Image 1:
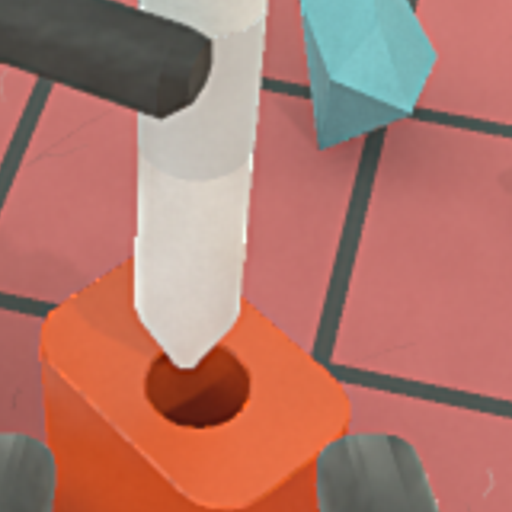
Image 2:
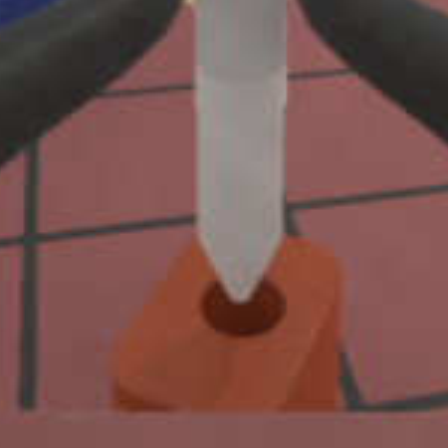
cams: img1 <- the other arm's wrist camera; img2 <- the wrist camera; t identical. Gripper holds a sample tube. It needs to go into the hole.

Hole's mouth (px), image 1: (197, 383)
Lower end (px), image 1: (185, 358)
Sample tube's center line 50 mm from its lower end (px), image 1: (200, 55)
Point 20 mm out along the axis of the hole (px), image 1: (204, 280)
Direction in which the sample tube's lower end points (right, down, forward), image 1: [-0.03, 0.59, 0.80]
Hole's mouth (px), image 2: (243, 302)
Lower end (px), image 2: (239, 294)
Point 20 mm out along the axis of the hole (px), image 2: (243, 188)
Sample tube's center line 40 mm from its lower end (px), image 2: (240, 49)
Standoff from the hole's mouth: 3 mm
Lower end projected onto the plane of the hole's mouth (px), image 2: (239, 312)
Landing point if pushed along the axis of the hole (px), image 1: (184, 374)
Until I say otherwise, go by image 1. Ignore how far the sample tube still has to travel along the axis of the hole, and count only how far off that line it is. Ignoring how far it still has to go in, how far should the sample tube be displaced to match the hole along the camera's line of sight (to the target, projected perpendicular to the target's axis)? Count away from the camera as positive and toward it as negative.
-1 mm
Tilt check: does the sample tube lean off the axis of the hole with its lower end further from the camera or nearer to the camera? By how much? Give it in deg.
0.0°
